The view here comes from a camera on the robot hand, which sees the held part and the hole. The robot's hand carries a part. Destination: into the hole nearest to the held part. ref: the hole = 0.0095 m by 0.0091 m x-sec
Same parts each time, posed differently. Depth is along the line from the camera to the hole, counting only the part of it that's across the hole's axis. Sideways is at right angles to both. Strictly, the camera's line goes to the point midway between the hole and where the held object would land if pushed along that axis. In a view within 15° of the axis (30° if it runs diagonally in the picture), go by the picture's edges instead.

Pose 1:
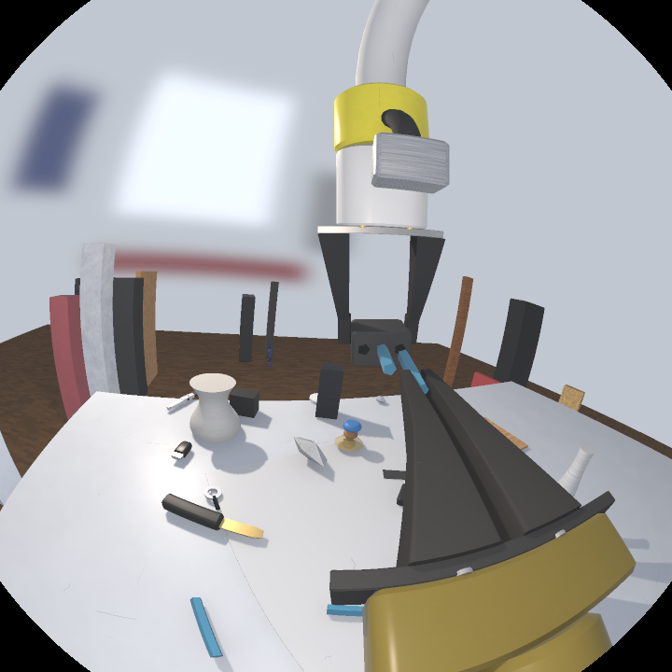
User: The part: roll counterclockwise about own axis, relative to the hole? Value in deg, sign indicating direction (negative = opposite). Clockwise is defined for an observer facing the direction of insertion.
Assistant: 0

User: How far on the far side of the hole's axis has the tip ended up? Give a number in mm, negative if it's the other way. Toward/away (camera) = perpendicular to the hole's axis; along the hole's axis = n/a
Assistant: 0.0

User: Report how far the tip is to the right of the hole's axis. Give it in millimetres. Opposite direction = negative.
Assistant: 0.0

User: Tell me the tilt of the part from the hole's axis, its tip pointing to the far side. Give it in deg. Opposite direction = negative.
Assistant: 0

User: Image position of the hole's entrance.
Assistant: [400, 349]

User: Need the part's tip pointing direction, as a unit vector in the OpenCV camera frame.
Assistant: [0.01, -0.35, 0.94]

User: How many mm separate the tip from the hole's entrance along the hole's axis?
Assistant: 10.7 mm

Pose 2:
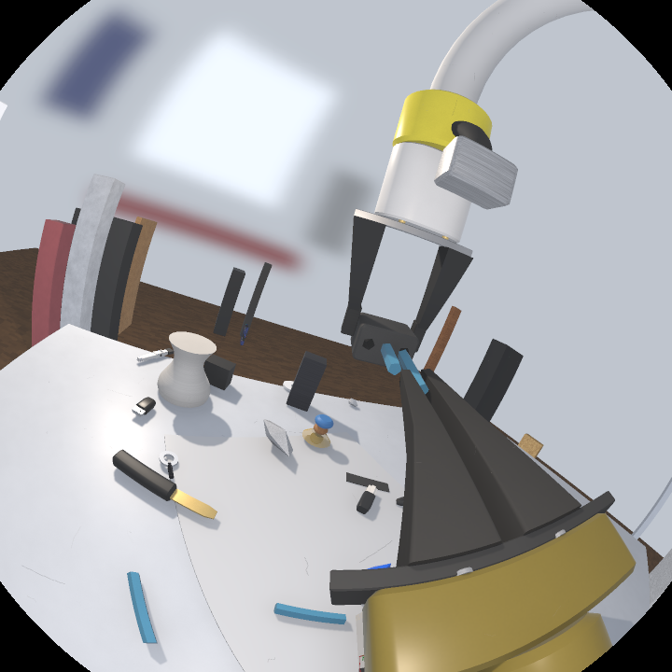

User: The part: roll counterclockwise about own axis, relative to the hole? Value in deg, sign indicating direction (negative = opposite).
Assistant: 15

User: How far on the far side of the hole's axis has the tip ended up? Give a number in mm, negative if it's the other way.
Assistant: -1.5

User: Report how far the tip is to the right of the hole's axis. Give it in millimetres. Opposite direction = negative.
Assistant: -1.2

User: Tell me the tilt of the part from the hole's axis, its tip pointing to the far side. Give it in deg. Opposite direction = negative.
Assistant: 0

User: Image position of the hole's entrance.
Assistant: [403, 352]

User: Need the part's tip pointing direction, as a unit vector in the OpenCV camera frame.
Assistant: [0.01, -0.35, 0.94]

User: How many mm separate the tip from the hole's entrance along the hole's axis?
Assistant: 5.1 mm

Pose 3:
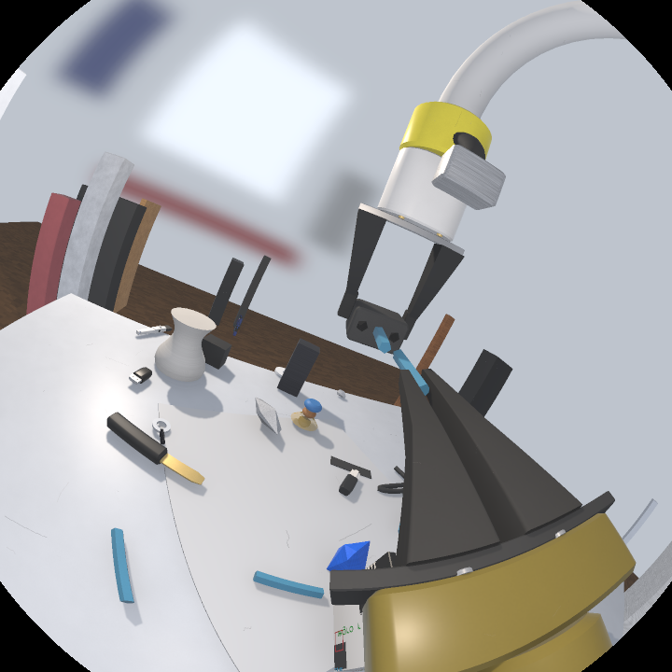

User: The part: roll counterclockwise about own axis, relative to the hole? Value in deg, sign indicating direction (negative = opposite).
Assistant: 20

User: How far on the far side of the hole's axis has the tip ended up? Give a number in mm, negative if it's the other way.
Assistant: 2.6

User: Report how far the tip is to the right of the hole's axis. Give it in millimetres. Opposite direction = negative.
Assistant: -3.6

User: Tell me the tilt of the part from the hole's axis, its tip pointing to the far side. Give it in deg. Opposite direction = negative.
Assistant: -4

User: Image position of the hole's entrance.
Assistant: [394, 337]

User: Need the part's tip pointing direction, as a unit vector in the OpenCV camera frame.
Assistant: [-0.09, -0.36, 0.93]

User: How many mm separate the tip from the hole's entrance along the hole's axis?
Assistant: 25.7 mm

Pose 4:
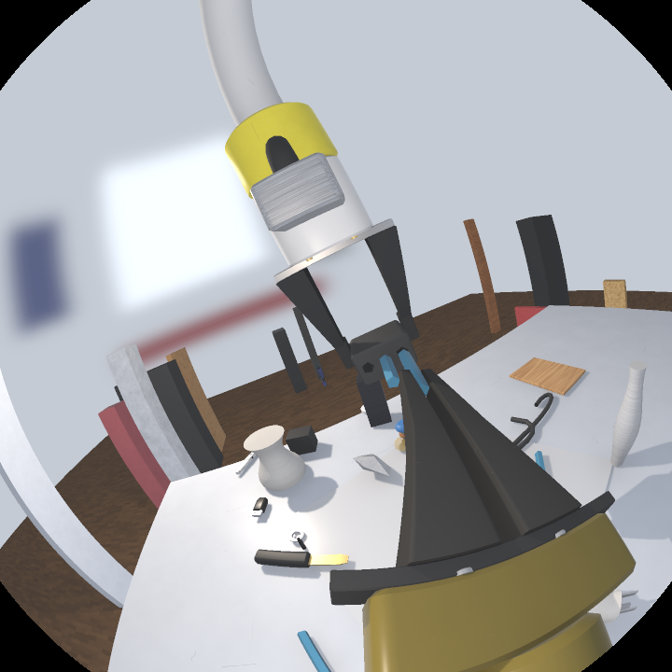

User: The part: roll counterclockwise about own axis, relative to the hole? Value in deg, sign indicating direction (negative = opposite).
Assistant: 0

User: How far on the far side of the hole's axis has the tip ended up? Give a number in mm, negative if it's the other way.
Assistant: 0.1

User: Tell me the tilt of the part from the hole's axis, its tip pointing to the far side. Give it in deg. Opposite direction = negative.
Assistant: 0

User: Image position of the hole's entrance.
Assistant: [402, 352]

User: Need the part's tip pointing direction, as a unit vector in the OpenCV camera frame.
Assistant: [0.01, -0.35, 0.94]

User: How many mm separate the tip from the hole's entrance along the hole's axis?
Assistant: 4.2 mm

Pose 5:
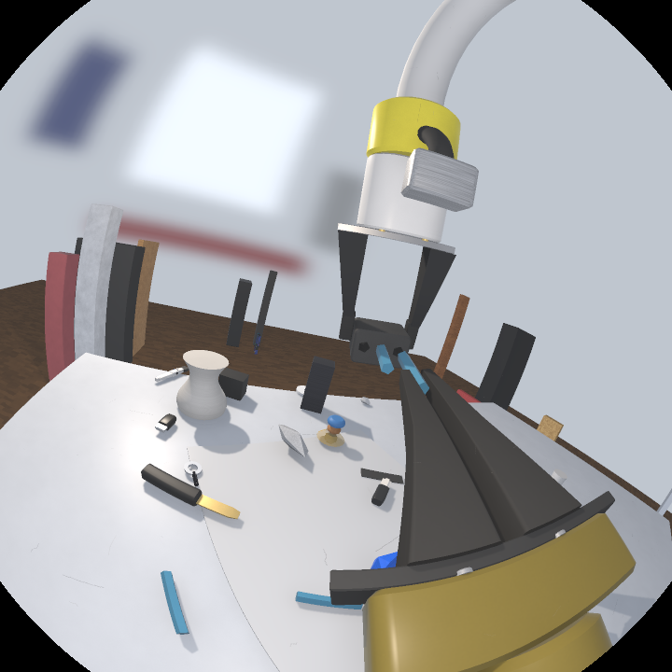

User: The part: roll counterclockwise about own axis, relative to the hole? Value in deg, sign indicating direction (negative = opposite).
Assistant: 16

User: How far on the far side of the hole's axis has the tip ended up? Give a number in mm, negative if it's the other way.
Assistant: -4.0

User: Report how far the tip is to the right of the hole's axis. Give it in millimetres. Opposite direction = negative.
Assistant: 1.8

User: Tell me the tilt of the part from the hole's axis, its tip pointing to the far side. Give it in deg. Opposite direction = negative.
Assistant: 2

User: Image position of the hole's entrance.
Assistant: [398, 351]

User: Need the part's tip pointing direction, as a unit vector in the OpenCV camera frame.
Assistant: [0.01, -0.31, 0.95]

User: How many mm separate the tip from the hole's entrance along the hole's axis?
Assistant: 18.6 mm

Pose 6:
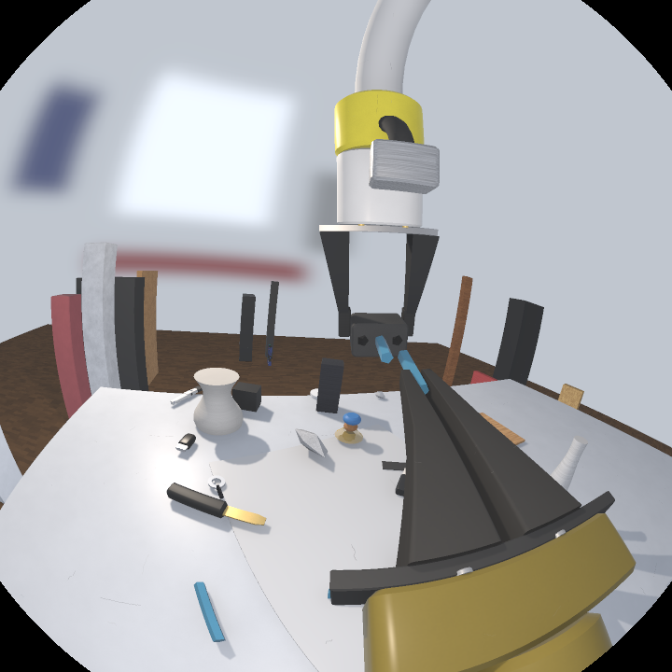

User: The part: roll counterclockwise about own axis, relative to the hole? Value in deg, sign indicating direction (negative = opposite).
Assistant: -9

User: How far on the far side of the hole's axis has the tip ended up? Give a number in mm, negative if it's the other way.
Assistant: 1.7

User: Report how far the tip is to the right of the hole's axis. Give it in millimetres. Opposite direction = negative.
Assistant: -1.2

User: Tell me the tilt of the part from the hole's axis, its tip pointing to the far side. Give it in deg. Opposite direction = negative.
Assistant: 0

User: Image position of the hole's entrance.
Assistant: [397, 340]

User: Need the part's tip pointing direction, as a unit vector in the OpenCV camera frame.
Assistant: [0.01, -0.35, 0.94]

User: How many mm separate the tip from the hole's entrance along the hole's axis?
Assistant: 24.2 mm

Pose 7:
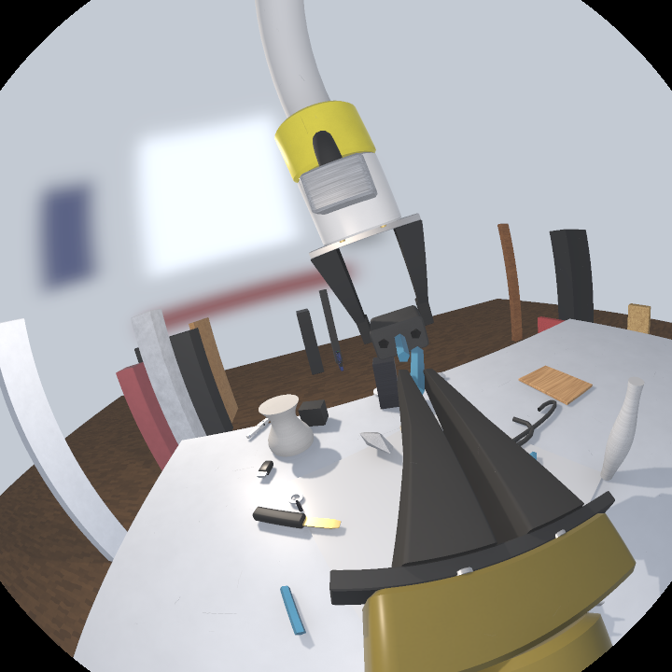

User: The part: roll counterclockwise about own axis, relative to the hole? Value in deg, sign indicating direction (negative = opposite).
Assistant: 2

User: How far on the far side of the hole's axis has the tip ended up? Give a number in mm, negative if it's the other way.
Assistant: 1.2

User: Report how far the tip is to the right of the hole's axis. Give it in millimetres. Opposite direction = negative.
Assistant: -3.7

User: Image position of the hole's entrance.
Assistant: [415, 333]

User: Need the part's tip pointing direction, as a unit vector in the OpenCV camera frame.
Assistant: [0.27, -0.43, 0.86]

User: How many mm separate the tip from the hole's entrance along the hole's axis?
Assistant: 28.6 mm

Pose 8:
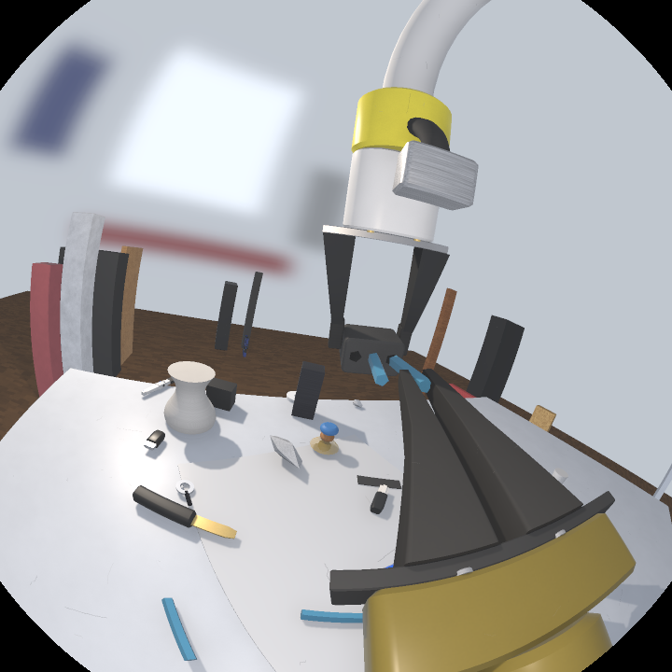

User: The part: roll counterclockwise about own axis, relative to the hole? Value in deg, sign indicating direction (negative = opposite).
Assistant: 7

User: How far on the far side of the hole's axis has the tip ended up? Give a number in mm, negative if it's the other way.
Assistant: -2.2

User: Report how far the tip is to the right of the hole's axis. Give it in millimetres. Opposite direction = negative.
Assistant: 1.4

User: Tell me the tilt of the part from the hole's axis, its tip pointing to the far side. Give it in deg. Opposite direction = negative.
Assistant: 4

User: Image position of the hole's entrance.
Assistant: [391, 359]

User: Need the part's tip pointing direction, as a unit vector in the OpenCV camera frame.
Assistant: [-0.17, -0.20, 0.97]

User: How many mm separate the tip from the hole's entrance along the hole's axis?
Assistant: 7.6 mm
